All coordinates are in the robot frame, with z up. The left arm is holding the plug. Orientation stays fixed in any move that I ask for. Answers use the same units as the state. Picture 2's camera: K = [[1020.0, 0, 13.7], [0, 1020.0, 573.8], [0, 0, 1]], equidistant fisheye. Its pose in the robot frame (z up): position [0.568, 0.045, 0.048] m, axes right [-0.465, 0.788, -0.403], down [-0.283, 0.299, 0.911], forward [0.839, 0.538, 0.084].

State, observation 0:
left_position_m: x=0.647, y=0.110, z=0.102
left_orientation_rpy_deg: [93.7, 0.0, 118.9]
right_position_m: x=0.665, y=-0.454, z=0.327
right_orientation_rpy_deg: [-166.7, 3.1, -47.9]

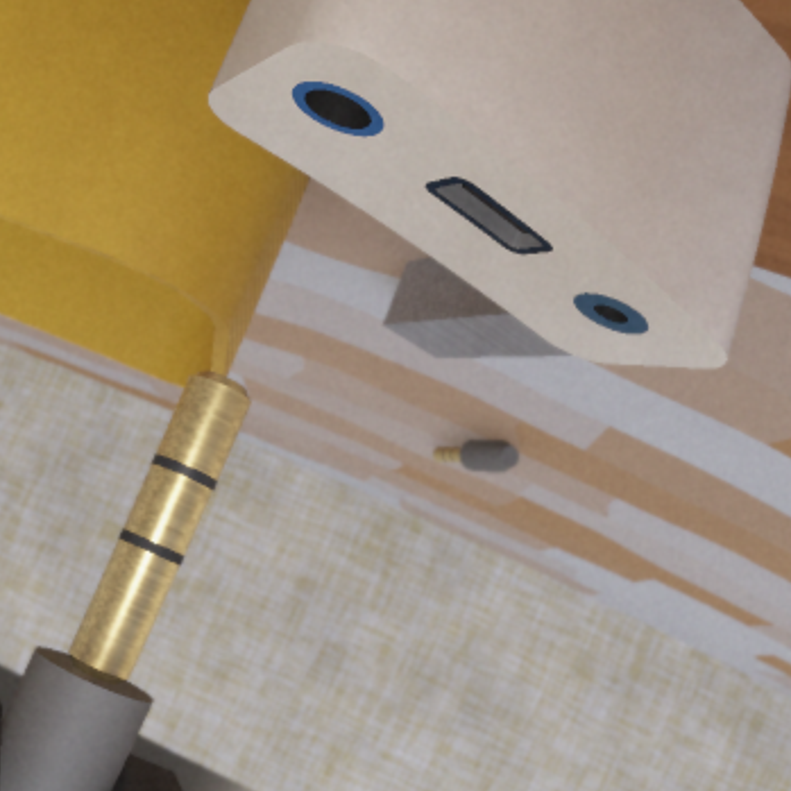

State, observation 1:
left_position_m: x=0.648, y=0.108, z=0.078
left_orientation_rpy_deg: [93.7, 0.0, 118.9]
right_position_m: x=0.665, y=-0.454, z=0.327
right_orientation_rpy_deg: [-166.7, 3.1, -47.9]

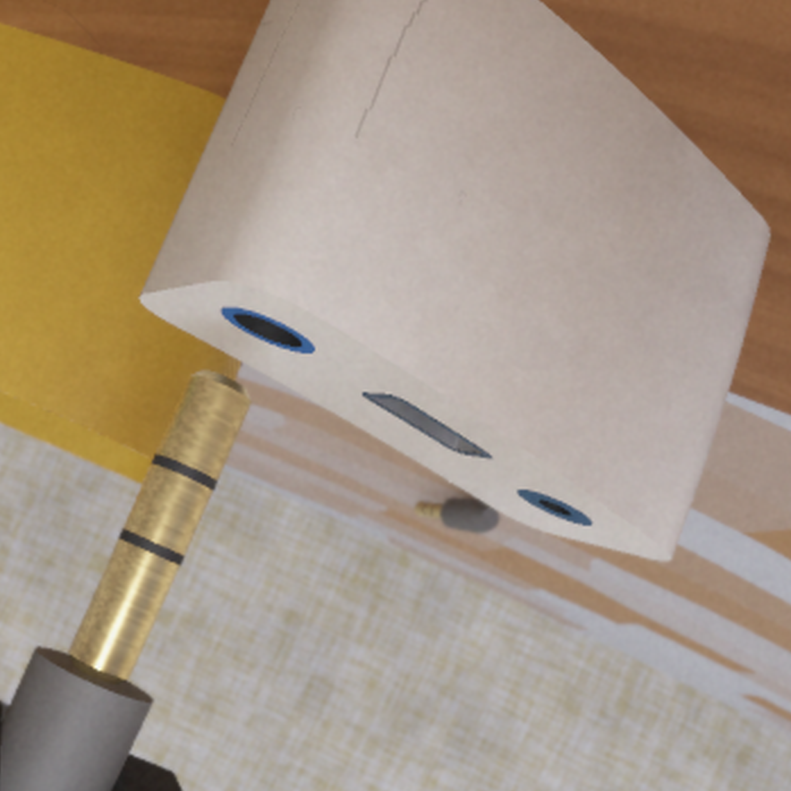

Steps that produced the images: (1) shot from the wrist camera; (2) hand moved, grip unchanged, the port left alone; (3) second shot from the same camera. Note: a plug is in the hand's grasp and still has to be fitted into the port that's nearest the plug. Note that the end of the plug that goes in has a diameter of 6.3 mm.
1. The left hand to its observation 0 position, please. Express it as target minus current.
x=-0.001, y=0.002, z=0.024
